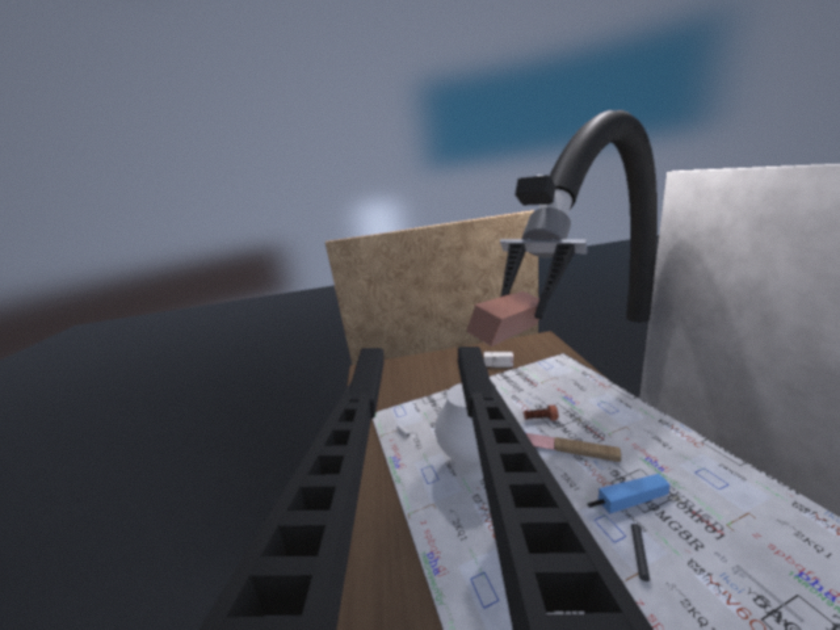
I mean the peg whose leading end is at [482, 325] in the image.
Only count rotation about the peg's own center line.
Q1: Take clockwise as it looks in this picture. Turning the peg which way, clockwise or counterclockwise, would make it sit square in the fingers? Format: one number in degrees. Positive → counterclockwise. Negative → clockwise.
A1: 19

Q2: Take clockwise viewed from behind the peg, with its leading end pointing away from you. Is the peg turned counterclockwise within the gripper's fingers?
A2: yes
